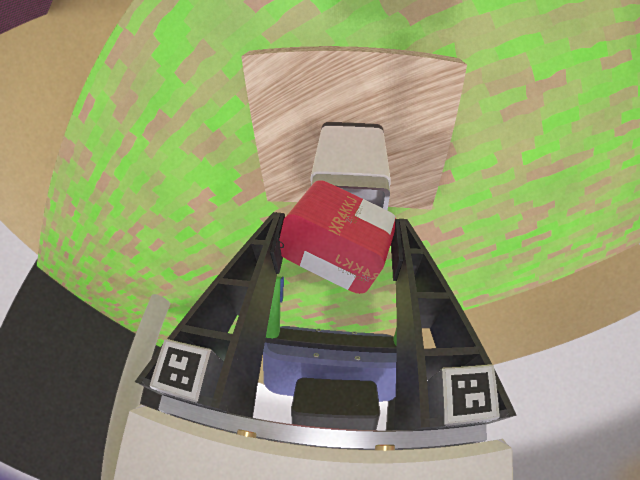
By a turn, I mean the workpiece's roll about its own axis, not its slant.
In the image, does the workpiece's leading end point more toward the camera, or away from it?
Away
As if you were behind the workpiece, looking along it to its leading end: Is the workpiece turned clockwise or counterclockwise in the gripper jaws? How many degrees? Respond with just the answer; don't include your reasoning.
Clockwise, 17°
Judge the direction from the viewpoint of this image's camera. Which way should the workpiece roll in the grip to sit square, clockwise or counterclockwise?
Counterclockwise
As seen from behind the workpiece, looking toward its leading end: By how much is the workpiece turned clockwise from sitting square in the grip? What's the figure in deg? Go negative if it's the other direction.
17
